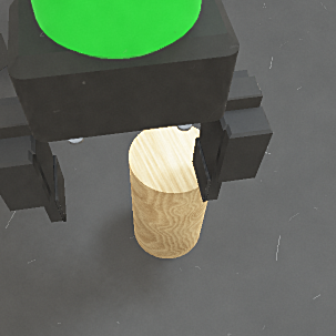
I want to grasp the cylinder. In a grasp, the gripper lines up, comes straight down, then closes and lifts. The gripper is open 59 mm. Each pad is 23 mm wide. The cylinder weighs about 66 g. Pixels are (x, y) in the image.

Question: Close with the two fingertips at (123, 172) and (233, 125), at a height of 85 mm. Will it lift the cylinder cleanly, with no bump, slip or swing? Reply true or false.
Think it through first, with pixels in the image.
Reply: Way in: clear.
Between the pads: nothing. They close 8 mm short of it.
Answer: false
